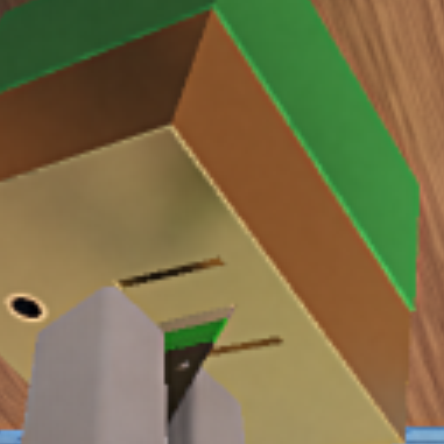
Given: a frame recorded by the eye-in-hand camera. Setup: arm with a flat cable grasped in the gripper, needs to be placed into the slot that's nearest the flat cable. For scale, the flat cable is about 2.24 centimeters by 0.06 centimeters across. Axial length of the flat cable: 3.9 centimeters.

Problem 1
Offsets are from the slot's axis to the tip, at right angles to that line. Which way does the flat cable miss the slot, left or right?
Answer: right
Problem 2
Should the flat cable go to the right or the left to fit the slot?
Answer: It should go to the left.
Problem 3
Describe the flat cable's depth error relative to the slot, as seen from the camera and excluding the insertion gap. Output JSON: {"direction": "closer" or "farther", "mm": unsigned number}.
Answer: {"direction": "closer", "mm": 4.1}
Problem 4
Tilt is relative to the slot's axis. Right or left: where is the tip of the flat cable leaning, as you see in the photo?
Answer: right
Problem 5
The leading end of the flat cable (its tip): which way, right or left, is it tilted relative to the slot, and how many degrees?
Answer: Right, 12°
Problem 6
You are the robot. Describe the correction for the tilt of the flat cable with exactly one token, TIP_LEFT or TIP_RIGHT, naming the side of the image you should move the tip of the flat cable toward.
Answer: TIP_LEFT
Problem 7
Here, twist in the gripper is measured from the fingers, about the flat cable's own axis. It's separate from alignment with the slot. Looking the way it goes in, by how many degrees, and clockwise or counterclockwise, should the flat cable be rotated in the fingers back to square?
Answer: It should be rotated 6° counterclockwise back to square.
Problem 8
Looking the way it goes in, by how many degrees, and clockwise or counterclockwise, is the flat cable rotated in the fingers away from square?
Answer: It's rotated 6° clockwise away from square.
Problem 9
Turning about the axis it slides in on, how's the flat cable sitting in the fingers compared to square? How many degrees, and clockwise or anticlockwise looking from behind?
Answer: 6 degrees clockwise
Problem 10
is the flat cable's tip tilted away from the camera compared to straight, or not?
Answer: yes
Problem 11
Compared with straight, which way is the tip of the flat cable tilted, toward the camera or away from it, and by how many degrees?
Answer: Away from the camera, 11°
